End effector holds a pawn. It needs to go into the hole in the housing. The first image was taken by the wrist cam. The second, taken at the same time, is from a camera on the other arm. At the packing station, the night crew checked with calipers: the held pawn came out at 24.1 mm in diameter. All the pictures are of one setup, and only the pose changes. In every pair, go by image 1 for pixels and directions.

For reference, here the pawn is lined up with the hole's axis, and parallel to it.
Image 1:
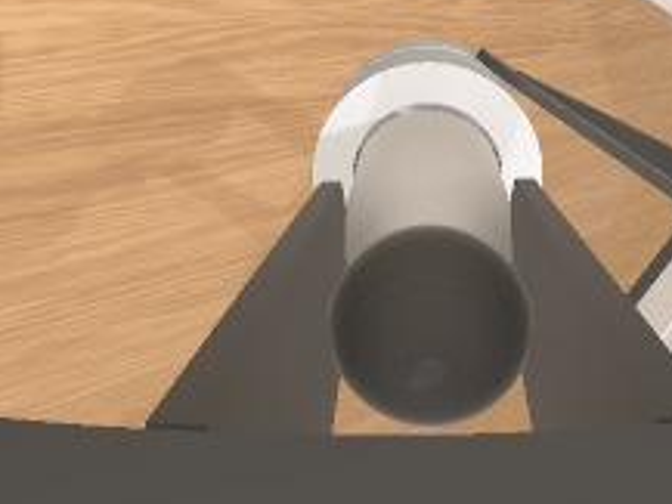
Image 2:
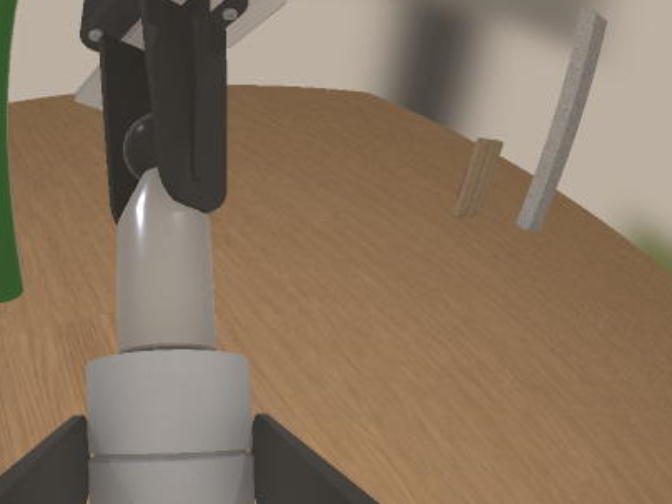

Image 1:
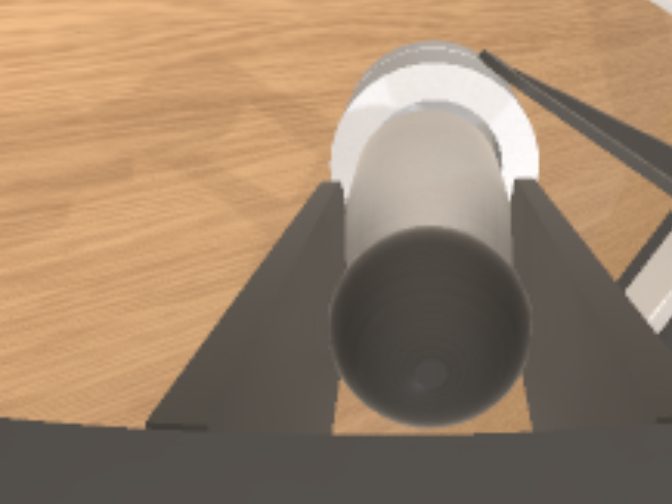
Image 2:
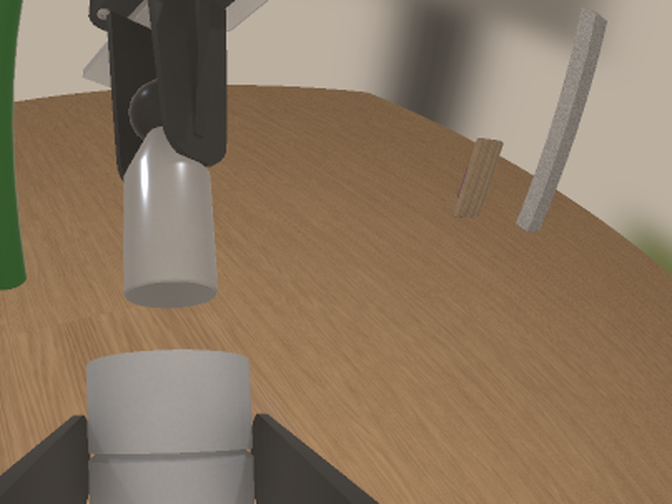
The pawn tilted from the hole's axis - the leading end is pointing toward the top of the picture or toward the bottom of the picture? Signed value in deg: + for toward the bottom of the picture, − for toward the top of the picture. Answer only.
0

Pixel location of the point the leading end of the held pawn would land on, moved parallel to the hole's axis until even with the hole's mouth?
(427, 153)

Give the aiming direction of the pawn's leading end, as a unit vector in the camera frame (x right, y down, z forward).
[-0.02, -0.18, 0.98]
